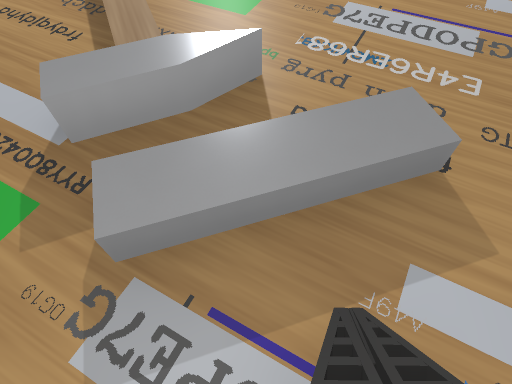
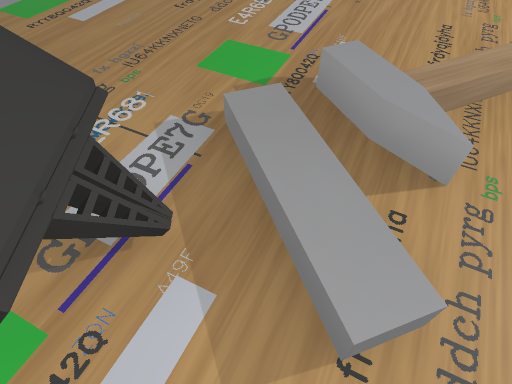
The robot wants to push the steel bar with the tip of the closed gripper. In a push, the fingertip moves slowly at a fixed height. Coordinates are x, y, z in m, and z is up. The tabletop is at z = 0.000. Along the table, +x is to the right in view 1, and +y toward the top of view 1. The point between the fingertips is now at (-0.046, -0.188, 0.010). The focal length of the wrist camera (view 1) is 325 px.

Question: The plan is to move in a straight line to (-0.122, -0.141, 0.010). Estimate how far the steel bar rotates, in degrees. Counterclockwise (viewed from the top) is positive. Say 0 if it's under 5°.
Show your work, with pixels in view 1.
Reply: The push goes from (347, 317) to (153, 205).
In view 1, it goes mostly left.
The center of mass is at (278, 165).
The push's line passes below the center of mass.
Pushing left, below the center of mass, turns it clockwise.
Answer: -12
